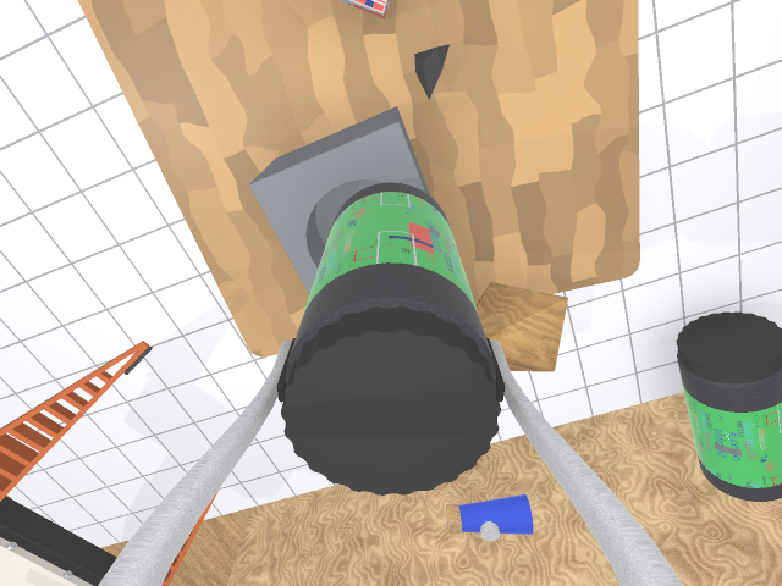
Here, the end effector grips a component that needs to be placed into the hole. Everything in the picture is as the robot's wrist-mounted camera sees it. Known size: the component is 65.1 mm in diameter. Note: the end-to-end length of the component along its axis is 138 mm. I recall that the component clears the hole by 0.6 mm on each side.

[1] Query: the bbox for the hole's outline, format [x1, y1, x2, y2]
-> [306, 179, 427, 293]
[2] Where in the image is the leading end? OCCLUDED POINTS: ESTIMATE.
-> (390, 240)
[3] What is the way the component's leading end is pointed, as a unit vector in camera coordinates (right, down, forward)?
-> [0.00, -0.47, 0.88]
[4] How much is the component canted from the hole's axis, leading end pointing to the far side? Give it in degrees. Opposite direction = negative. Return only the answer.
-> 0.0
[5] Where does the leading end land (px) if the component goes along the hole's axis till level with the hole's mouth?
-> (390, 240)
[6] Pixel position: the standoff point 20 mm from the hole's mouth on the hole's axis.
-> (365, 254)
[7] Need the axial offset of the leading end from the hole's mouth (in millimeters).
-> 0.1
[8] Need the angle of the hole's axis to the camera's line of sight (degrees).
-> 21.8
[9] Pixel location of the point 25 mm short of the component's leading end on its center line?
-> (390, 259)
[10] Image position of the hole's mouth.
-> (367, 239)
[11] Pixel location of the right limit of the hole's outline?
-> (427, 243)
